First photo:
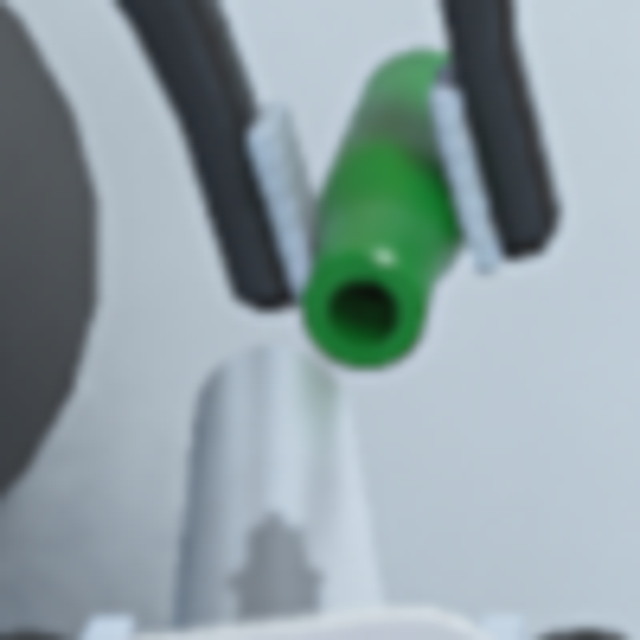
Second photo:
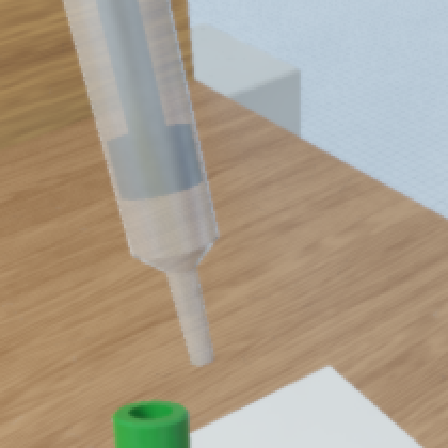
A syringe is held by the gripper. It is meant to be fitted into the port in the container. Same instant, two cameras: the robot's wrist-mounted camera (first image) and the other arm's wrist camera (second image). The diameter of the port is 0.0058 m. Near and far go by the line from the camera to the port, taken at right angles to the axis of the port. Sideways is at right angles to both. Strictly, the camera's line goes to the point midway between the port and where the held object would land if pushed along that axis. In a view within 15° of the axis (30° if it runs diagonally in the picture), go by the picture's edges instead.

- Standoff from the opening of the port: 6.4 mm
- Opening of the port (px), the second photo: x=150, y=411
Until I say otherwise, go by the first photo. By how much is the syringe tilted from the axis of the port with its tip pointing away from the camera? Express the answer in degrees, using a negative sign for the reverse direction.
11
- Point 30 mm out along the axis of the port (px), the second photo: x=133, y=165
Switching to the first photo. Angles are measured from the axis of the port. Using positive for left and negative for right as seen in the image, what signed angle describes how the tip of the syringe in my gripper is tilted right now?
5°
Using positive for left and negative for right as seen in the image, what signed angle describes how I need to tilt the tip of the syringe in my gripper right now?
-5°
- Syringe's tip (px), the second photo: x=203, y=360
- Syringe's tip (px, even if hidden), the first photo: x=270, y=378
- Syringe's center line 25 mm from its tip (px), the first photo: x=273, y=453
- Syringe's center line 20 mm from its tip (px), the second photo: x=165, y=203
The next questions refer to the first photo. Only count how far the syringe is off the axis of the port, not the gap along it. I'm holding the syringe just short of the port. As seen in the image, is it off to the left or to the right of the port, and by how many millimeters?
To the left, 4.9 mm
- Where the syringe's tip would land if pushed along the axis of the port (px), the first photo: x=281, y=350
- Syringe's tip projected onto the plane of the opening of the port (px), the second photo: x=204, y=407
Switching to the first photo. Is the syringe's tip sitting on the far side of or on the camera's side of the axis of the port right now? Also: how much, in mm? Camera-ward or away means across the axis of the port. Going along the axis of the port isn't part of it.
5.2 mm to the far side
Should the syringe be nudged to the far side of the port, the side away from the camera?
No
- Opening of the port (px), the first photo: x=363, y=313
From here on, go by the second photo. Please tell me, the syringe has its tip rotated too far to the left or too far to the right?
Too far to the right.
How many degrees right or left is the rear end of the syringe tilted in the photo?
11° left.
